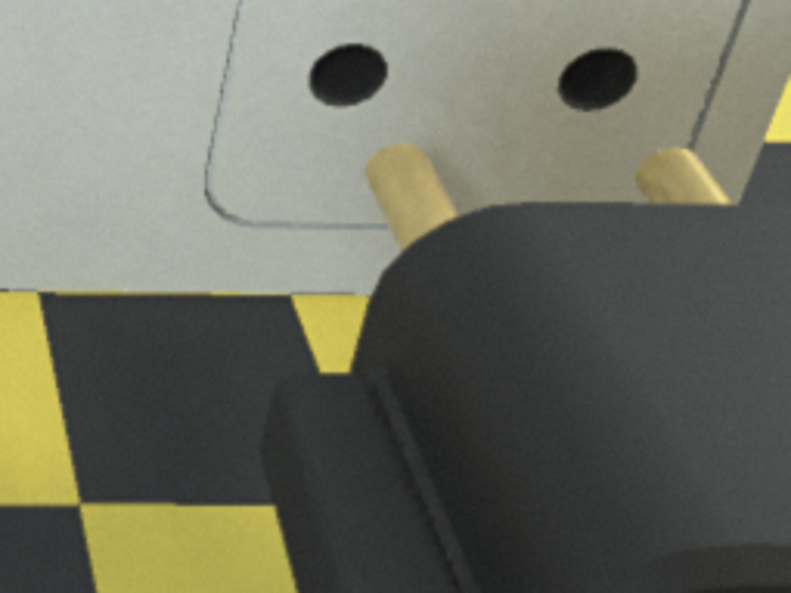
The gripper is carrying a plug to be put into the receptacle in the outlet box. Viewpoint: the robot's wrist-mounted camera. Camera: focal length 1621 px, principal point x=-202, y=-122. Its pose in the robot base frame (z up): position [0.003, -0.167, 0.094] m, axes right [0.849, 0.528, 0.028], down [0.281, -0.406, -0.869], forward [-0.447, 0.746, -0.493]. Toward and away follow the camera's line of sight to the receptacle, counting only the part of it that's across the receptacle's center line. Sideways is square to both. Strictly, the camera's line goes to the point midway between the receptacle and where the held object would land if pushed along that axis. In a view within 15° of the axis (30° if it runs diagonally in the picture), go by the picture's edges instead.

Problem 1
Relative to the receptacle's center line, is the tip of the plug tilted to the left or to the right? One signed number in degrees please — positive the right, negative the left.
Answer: 0
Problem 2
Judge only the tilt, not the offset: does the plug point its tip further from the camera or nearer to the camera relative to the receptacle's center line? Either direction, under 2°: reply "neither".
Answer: neither
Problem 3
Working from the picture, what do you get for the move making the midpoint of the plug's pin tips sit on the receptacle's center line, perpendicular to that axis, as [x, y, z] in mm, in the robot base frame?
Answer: [-0.1, 0.0, -0.1]
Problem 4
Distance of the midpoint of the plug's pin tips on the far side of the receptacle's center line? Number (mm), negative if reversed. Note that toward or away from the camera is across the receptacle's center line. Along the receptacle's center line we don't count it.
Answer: 0.0
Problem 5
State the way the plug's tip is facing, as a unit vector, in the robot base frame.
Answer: [-0.54, 0.84, 0.00]
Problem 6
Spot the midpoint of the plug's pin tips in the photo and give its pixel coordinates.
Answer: x=529, y=165
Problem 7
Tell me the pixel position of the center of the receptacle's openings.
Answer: x=472, y=77
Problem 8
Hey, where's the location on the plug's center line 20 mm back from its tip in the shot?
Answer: x=665, y=384
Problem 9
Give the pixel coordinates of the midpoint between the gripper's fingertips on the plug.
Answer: x=685, y=411
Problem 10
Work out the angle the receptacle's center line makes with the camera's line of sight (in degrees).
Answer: 42°
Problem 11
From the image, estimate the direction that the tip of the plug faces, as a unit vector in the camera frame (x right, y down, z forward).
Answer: [-0.01, -0.49, 0.87]
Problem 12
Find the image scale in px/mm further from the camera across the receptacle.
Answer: 10.3
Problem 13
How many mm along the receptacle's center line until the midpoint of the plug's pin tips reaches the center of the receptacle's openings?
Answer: 10.3 mm
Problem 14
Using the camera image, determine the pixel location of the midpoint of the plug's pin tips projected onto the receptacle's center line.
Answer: x=527, y=166
